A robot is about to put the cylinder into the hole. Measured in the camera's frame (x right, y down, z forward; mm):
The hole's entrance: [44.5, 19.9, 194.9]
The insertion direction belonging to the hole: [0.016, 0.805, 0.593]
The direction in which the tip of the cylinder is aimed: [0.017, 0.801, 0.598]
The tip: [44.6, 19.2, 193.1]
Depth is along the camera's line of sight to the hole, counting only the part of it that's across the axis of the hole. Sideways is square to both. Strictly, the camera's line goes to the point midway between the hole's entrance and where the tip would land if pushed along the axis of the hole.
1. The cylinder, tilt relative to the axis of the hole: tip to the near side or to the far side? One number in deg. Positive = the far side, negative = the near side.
0
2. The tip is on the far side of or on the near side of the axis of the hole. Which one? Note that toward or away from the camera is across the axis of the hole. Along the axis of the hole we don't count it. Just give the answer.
near side
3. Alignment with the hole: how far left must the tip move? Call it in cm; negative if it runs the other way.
0.03
